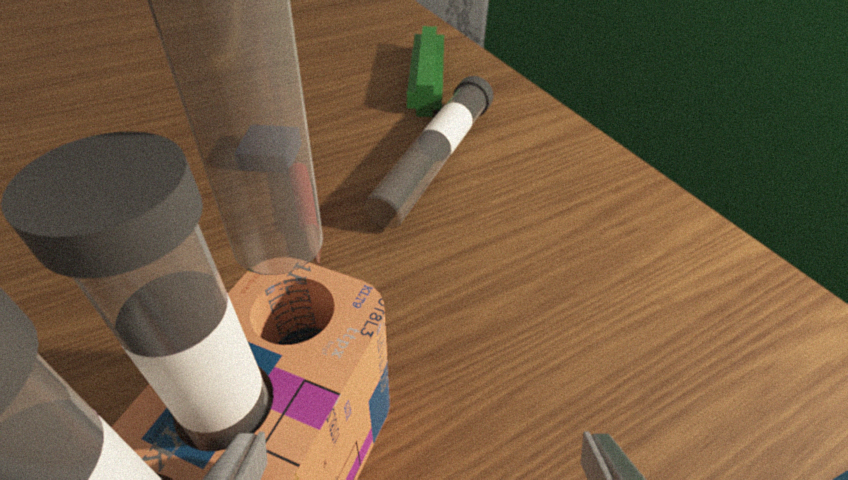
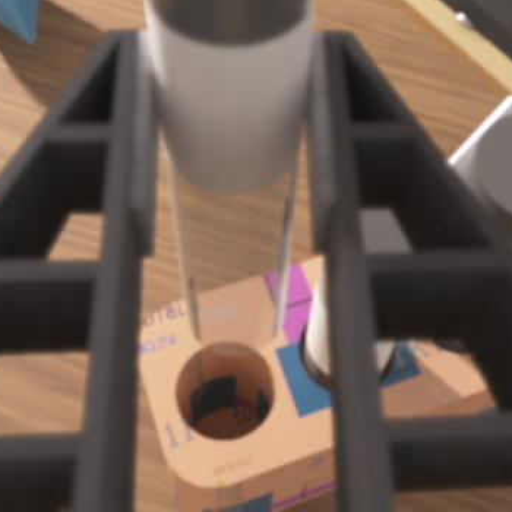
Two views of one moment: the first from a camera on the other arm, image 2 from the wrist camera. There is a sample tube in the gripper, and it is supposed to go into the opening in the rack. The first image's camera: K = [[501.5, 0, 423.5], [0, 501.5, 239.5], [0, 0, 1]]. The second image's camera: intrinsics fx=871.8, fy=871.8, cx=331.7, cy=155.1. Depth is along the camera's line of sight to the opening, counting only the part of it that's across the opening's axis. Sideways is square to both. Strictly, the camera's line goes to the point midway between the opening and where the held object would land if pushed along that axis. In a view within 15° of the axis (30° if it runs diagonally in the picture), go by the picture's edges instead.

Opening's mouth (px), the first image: (292, 309)
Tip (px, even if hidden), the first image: (278, 244)
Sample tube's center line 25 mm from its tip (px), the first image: (257, 155)
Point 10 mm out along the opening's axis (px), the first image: (286, 287)
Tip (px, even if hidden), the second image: (235, 311)
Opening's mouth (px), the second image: (226, 389)
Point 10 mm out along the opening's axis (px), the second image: (225, 376)
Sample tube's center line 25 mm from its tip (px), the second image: (234, 254)
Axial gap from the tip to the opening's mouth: 32 mm
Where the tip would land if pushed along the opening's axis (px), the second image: (236, 364)
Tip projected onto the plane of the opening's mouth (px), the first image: (300, 326)
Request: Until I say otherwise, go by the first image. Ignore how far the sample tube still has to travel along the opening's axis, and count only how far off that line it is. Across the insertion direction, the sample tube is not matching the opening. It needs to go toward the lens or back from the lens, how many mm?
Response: Back from the lens, 6 mm.
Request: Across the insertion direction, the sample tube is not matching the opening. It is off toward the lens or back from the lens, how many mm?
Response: Toward the lens, 6 mm.
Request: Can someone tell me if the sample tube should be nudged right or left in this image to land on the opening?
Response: It should be nudged left.
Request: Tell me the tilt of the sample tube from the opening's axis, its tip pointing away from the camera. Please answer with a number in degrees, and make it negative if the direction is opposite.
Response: 2
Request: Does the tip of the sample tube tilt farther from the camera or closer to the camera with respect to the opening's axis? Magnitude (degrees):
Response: 2° farther
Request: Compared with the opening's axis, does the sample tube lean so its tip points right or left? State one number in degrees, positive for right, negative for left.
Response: -1
